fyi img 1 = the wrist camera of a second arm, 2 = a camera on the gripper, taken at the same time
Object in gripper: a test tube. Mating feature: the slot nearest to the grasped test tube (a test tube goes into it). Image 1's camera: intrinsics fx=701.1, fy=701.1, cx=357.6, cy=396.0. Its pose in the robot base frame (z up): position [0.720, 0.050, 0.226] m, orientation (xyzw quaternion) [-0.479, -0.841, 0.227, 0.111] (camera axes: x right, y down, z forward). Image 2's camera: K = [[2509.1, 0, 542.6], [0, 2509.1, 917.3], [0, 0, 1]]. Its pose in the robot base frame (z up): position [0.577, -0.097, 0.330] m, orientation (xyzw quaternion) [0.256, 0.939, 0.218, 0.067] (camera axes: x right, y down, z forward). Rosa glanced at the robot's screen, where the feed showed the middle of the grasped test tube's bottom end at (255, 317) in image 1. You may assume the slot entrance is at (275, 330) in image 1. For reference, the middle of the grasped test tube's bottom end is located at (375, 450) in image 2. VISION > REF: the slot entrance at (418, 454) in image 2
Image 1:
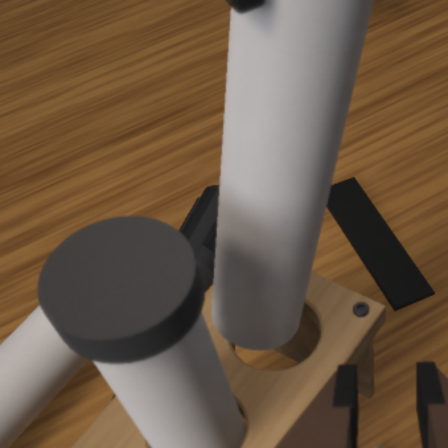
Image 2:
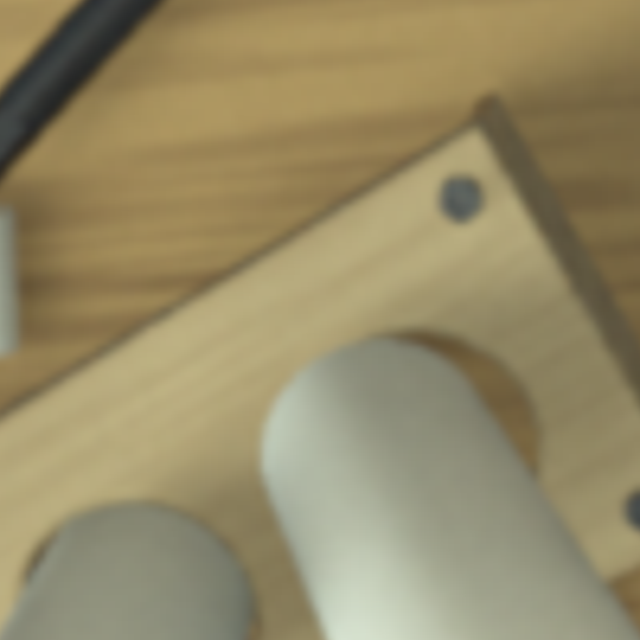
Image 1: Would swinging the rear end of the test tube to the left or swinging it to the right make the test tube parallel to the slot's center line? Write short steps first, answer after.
Leading end at (255, 317)
50 mm back along its center line: (275, 181)
If it were straight, that would be at (221, 188)
The difference has a component of 54.6 px to the right
At about 4.37 px/mm, that's 54.6 / 4.37 = 12.5 mm
Its rear end leans asin(12.5 / 50) = 14° that way, so its leading end points to the left
So: left
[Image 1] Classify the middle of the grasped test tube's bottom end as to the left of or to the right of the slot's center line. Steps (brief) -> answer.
Leading end at (255, 317), slot at (275, 330)
Gap along the axis ≈ 6.7 mm
Pushed straight in, it lands at (259, 330)
Its miss has a component of 15.6 px to the left
Scale that way ≈ 3.37 px/mm
Offset = 15.6 / 3.37 = 4.6 mm
So: left
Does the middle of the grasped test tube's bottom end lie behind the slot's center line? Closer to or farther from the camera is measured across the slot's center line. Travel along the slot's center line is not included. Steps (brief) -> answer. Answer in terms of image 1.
Image 1: leading end at (255, 317), slot at (275, 330)
Image 2: leading end at (375, 450), slot at (418, 454)
Let g be the gap along the axis, d the offset away from image 1's camera, and s the offset to the right in image 1
s ≈ -4.6 mm
In image 1 it looks 4.9 mm out along the axis: 0.58 g + 0.81 d + 0.02 s = 4.9
In image 2 it looks 0.5 mm out along the axis: 0.28 g - 0.96 d + 0.01 s = 0.5
Solving: g = 6.7 mm, d = 1.4 mm
So: yes
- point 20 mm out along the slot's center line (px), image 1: (265, 288)
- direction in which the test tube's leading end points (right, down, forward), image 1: [-0.21, 0.53, 0.82]
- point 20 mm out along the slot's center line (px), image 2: (406, 507)
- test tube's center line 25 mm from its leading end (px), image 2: (418, 530)
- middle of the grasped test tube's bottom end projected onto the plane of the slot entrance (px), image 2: (380, 433)
